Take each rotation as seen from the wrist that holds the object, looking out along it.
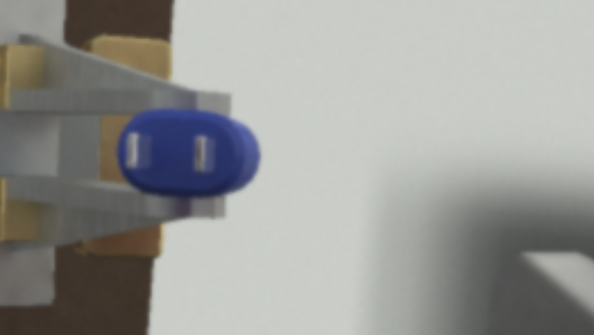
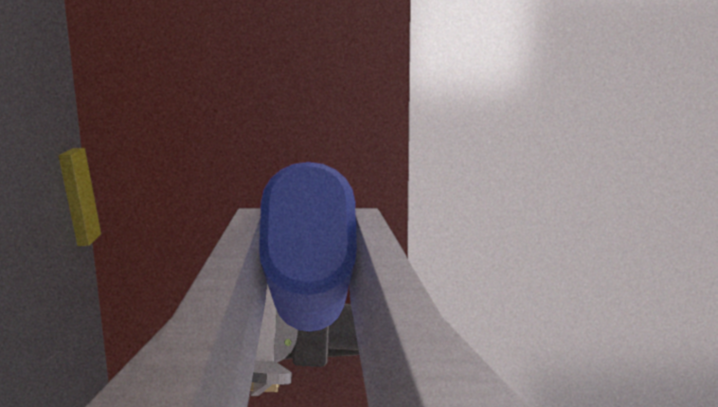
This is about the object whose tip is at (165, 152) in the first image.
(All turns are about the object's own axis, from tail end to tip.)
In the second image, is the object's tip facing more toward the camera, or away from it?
away
